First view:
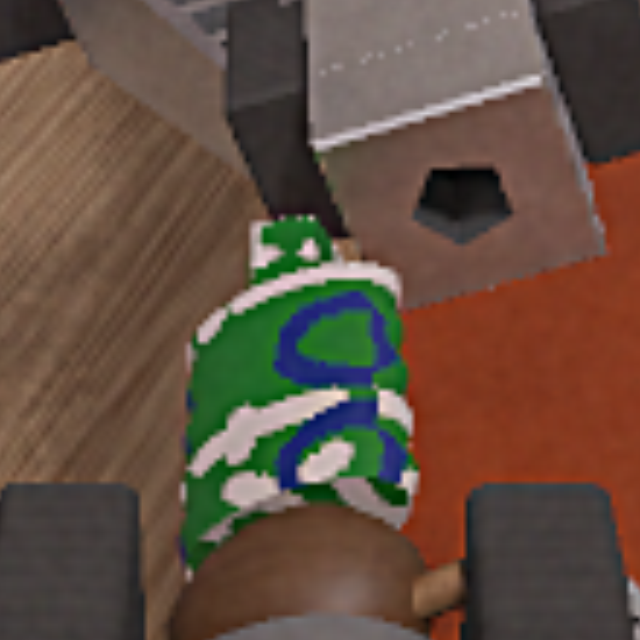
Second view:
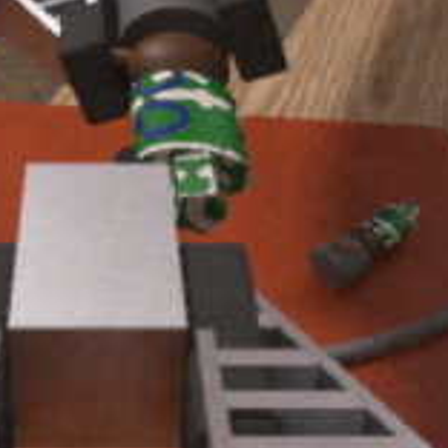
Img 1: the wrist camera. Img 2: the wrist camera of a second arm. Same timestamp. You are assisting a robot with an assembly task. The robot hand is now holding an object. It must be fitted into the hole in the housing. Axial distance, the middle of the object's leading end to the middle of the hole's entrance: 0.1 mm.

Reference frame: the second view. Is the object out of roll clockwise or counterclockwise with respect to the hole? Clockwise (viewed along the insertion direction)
Counterclockwise
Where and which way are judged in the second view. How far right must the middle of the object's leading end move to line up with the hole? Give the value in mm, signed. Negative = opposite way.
-12.4
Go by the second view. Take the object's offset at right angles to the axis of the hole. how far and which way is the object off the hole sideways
12.4 mm right
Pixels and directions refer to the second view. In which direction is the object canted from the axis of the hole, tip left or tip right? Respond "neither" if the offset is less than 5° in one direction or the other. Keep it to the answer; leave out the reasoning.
neither
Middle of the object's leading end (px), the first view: (291, 250)
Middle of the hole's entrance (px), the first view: (462, 203)
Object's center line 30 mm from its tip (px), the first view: (298, 601)
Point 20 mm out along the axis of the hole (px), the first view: (494, 413)
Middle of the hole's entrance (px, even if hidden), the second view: (97, 216)
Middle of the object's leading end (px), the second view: (200, 213)
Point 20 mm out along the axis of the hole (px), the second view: (97, 117)
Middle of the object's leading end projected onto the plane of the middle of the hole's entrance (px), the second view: (200, 214)
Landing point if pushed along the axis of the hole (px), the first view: (291, 249)
